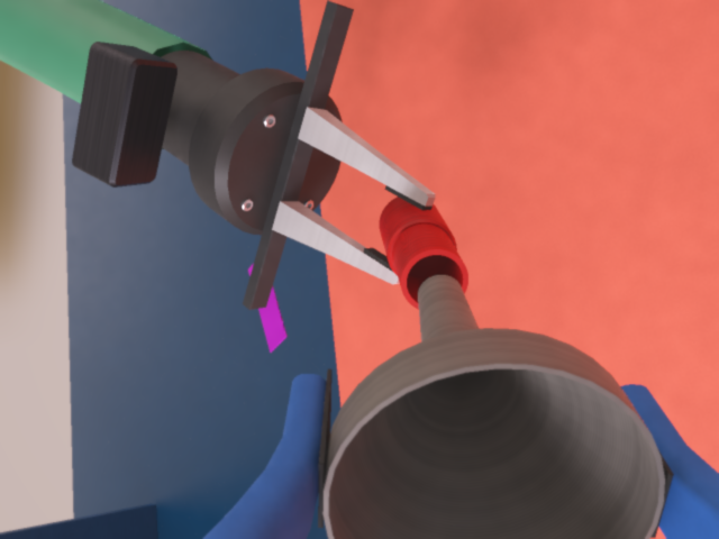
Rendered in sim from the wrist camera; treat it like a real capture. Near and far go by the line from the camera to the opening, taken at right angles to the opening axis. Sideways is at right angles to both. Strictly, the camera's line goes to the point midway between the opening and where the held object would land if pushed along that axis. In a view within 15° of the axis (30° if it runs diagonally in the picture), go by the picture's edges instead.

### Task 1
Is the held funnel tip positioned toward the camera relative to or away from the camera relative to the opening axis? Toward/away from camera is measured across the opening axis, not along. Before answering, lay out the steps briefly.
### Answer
Leading end at (440, 295), opening at (434, 281)
Gap along the axis ≈ 22.8 mm
Pushed straight in, it lands at (426, 263)
Its miss has a component of 20.0 px toward the camera
Scale that way ≈ 3.18 px/mm
Offset = 20.0 / 3.18 = 6.3 mm
Answer: Toward
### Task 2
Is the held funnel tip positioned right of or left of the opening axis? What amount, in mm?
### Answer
Left, 0.1 mm
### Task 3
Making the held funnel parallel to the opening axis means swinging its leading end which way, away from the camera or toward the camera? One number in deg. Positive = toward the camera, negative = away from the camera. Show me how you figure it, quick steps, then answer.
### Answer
Leading end at (440, 295)
50 mm back along its center line: (469, 414)
If it were straight, that would be at (487, 404)
The difference has a component of 2.9 px away from the camera
At about 4.56 px/mm, that's 2.9 / 4.56 = 0.6 mm
Its back end leans asin(0.6 / 50) = 1° that way, so its leading end points toward the camera
Answer: -1
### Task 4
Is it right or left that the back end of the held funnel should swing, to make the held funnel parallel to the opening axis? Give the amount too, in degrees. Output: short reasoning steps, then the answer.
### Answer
Leading end at (440, 295)
50 mm back along its center line: (469, 414)
If it were straight, that would be at (487, 404)
The difference has a component of 20.6 px left
At about 5.46 px/mm, that's 20.6 / 5.46 = 3.8 mm
Its back end leans asin(3.8 / 50) = 4° that way, so its leading end points right
Answer: Right, 4°
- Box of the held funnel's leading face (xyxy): [417, 275, 462, 315]
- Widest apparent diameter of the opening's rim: 57 px
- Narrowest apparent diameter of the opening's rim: 52 px
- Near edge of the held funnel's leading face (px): (432, 276)
